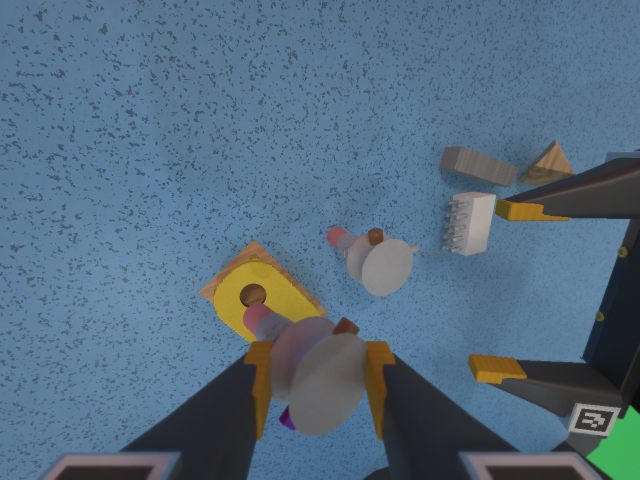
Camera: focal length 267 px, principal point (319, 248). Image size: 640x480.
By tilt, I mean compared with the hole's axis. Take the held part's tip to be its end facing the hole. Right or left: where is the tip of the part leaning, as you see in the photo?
left
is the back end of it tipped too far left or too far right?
right
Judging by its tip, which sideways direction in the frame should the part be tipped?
Right
